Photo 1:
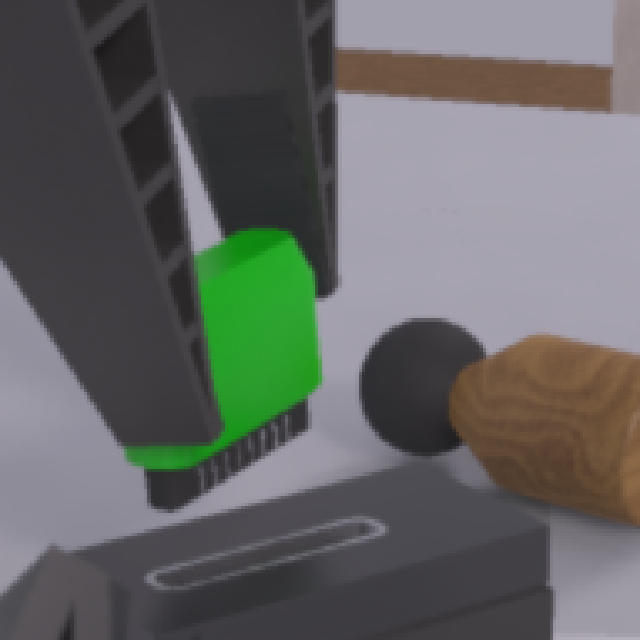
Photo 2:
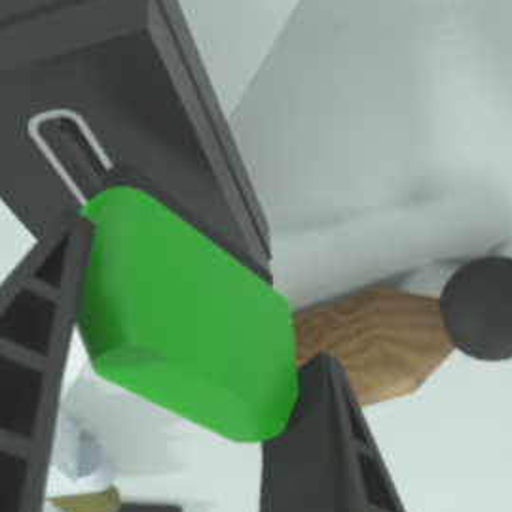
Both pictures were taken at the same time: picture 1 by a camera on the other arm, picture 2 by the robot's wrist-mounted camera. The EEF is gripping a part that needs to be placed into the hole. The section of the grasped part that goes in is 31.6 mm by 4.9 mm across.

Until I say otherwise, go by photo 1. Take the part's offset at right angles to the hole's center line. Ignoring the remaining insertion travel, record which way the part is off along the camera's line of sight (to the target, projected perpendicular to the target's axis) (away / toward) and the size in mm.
Away, 12 mm
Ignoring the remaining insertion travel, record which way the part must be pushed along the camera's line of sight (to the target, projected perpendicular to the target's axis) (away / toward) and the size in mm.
Toward, 12 mm
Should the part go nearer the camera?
Yes
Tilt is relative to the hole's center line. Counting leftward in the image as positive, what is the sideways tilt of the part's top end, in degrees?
3°
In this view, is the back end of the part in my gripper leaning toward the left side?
Yes
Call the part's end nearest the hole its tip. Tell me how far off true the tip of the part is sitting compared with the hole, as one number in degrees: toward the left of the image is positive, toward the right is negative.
-3°
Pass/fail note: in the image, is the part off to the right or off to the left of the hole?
Off to the left
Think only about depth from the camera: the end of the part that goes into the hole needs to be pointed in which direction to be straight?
Toward the camera
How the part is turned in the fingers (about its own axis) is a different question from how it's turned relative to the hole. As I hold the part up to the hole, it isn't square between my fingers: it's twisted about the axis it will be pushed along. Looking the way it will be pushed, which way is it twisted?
Clockwise
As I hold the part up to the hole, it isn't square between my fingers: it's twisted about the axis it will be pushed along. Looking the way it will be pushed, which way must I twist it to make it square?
Counterclockwise
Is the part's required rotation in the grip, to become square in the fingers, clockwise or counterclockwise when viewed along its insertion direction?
Counterclockwise
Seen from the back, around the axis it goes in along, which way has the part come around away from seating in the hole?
Counterclockwise
